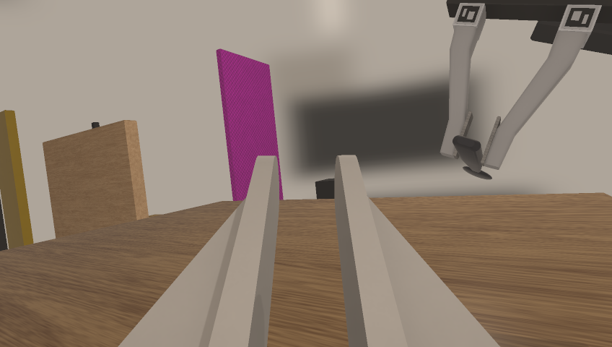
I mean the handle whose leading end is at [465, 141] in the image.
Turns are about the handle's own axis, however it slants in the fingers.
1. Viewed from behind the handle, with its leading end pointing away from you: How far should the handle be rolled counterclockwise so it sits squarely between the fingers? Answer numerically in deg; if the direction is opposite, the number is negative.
-5
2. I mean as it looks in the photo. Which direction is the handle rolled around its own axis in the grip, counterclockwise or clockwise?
clockwise
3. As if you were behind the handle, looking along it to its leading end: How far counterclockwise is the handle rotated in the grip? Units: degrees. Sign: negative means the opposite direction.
+5
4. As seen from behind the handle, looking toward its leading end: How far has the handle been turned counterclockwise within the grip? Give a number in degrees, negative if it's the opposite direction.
+5
